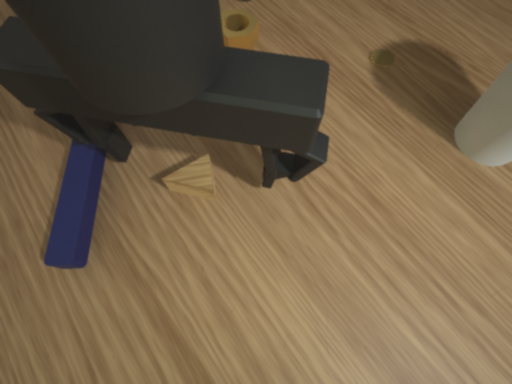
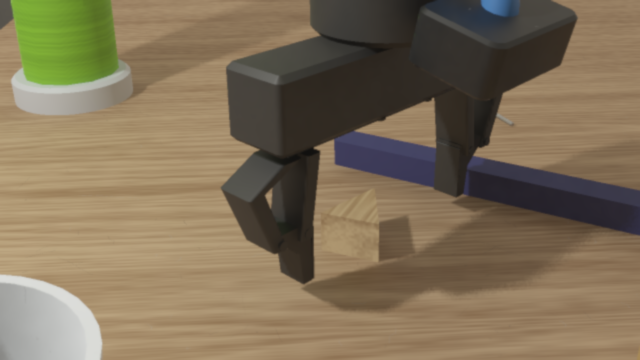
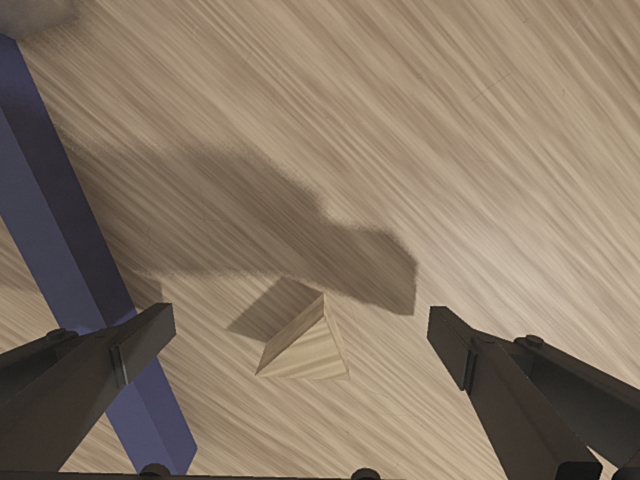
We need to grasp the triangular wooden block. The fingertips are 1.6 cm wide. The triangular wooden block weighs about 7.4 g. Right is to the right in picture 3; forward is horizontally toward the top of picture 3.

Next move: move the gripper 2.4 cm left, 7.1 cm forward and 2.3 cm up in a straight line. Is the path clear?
Yes
